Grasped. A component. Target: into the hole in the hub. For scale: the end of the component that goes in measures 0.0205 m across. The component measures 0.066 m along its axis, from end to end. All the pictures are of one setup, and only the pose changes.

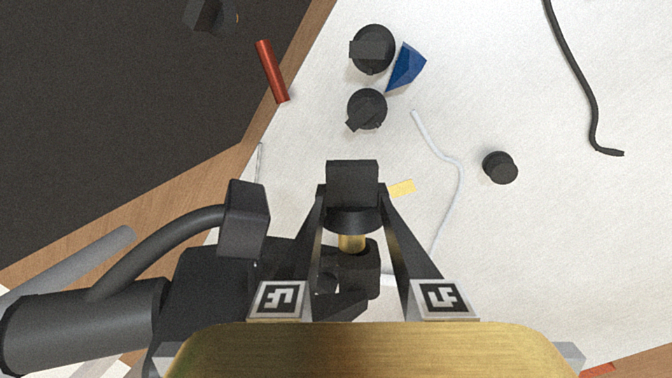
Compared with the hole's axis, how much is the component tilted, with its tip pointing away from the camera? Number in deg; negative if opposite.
0
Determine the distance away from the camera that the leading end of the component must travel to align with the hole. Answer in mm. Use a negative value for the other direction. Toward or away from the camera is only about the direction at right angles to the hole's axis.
-2.5
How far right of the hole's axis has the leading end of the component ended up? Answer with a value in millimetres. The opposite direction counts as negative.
-4.3
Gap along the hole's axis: 0.3 mm

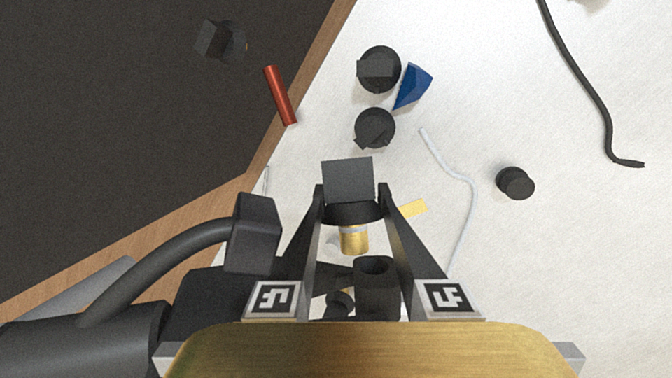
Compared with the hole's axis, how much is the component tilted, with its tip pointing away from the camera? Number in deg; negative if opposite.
-10
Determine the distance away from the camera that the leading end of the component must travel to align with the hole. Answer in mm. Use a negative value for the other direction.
-7.5
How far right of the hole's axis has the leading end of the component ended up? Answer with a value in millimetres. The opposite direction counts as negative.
-12.8
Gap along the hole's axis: 7.8 mm

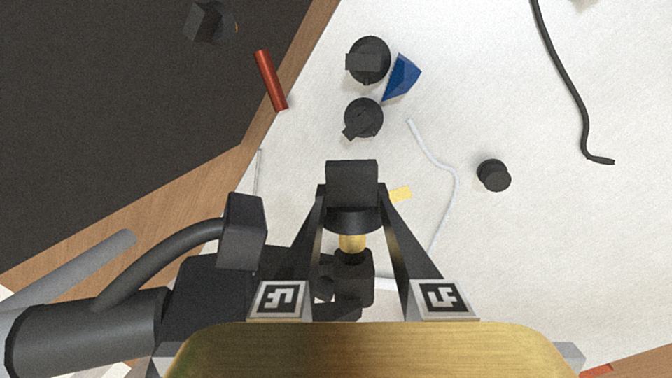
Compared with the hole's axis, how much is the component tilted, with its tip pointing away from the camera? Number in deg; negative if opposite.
0
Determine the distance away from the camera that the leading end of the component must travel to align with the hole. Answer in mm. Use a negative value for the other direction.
0.0
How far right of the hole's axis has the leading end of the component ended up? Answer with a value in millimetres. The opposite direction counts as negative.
0.0
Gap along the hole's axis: 10.7 mm

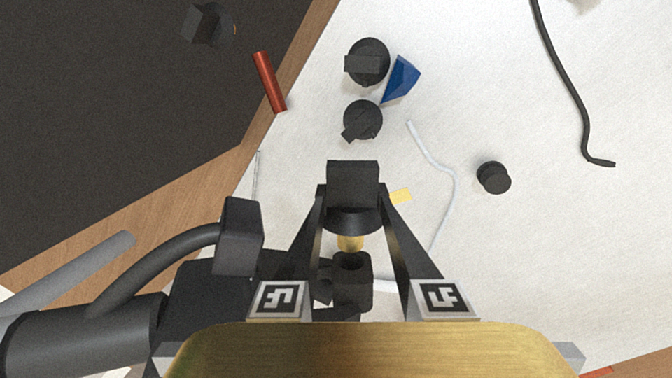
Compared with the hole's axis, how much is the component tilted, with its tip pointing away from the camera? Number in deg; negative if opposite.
2
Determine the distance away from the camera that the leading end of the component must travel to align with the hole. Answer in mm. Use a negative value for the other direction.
-4.7
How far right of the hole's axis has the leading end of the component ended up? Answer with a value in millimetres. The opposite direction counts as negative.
-0.4
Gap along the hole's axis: 12.3 mm

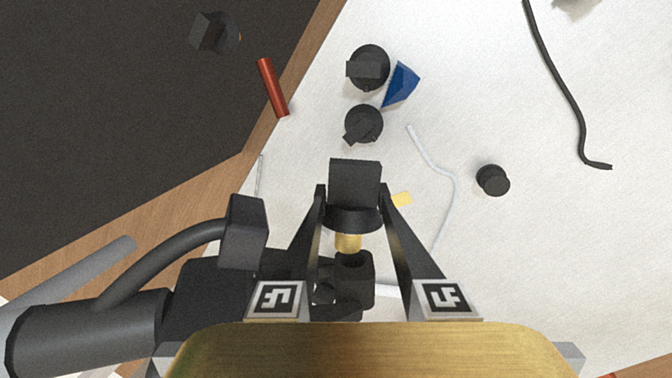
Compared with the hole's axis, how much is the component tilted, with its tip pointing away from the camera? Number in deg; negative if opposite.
0
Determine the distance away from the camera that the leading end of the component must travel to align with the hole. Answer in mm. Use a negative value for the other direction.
1.9
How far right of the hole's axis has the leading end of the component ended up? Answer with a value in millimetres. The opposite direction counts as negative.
-4.0
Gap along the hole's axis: 13.3 mm

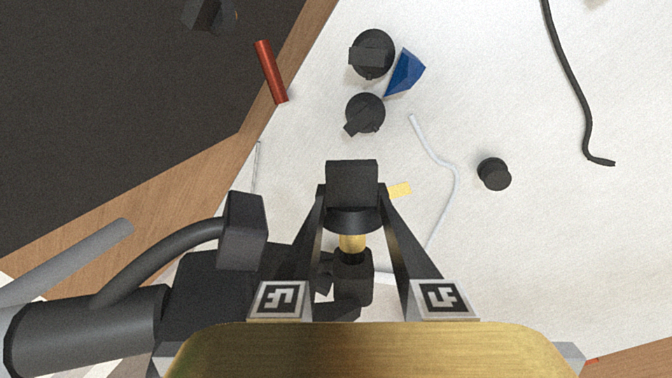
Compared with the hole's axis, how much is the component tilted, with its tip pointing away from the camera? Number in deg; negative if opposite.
-2
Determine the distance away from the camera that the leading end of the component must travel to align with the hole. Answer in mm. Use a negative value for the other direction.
0.0
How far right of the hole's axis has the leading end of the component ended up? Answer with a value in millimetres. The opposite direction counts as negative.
0.0
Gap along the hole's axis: 10.2 mm

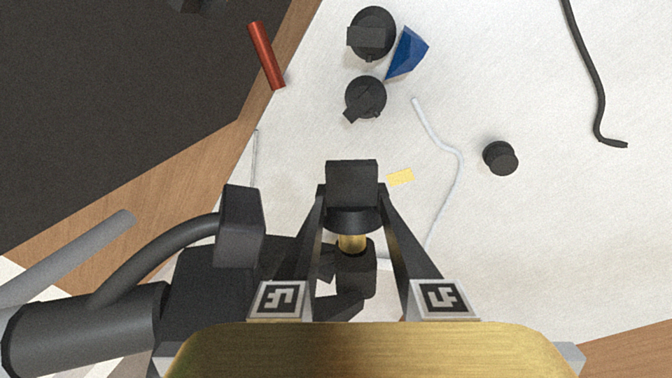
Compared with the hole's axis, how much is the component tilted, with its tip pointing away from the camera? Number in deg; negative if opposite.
-5
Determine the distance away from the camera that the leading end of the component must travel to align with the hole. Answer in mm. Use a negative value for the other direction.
-1.6
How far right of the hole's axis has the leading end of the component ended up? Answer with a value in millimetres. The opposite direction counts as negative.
-1.4
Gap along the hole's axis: 1.1 mm

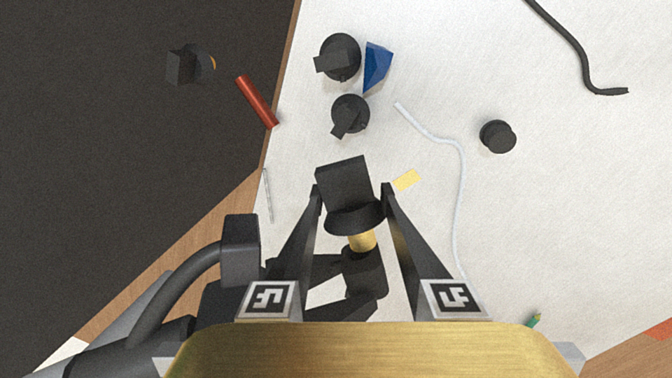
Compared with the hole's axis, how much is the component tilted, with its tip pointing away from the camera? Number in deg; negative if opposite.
0
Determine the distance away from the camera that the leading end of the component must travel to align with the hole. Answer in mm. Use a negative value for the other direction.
3.0
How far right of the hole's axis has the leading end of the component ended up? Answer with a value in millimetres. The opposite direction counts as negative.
5.5
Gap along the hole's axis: 7.3 mm
